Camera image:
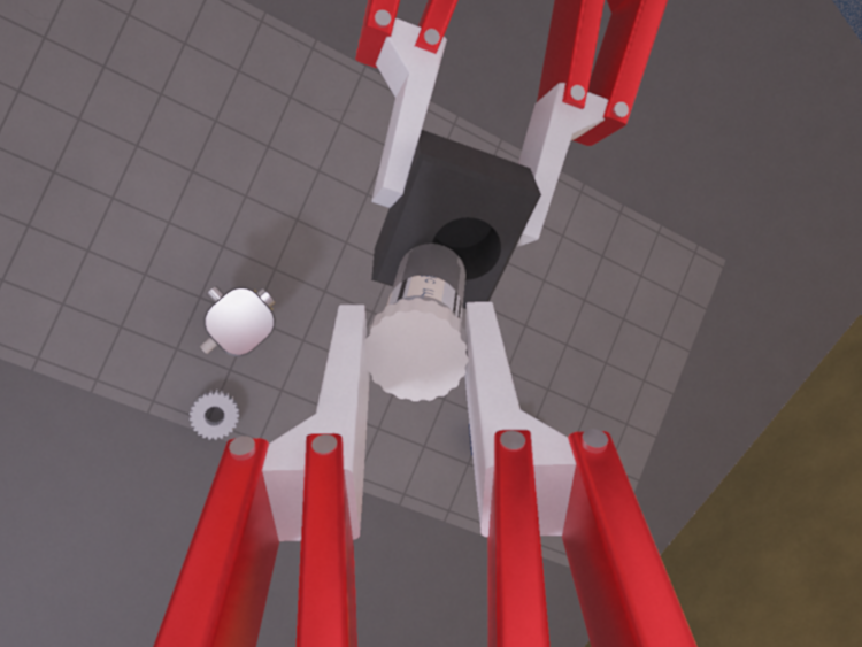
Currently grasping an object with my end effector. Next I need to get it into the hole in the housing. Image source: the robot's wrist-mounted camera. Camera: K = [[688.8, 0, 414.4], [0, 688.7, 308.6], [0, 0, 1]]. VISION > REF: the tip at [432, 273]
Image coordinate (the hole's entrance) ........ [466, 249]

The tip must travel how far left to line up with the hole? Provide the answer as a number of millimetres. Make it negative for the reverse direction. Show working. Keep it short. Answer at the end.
Tip at [432, 273], hole at [466, 249]
Gap along the axis ≈ 2.1 mm
Pushed straight in, it lands at [431, 270]
Its miss has a component of 36.4 px left
Scale that way ≈ 3.33 px/mm
Offset = 36.4 / 3.33 = 10.9 mm
Answer: -10.9
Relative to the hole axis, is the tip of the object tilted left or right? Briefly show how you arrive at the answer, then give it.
Tip at [432, 273]
30 mm back along its center line: [422, 319]
If it were straight, that would be at [435, 329]
The difference has a component of 11.5 px left
At about 3.8 px/mm, that's 11.5 / 3.8 = 3.0 mm
Its tail end leans asin(3.0 / 30) = 6° that way, so its tip points right
Answer: right
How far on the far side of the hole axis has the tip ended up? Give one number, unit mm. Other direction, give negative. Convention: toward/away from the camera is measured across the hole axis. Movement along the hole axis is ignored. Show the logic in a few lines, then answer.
Tip at [432, 273], hole at [466, 249]
Gap along the axis ≈ 2.1 mm
Pushed straight in, it lands at [431, 270]
Its miss has a component of 16.8 px to the far side
Scale that way ≈ 2.93 px/mm
Offset = 16.8 / 2.93 = 5.7 mm
Answer: 5.7
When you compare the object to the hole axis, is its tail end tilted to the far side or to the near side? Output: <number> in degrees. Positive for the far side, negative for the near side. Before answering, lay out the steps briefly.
If it were straight, the object would be seen about 29° from end-on
It's seen about 24° from end-on
Its tail end leans 29 - 24 = 5° to the near side, so its tip points to the far side
Answer: -5
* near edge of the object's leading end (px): [428, 245]
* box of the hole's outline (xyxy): [431, 217, 501, 280]
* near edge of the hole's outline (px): [463, 217]
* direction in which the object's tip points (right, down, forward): [0.10, -0.45, 0.89]
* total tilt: 8°
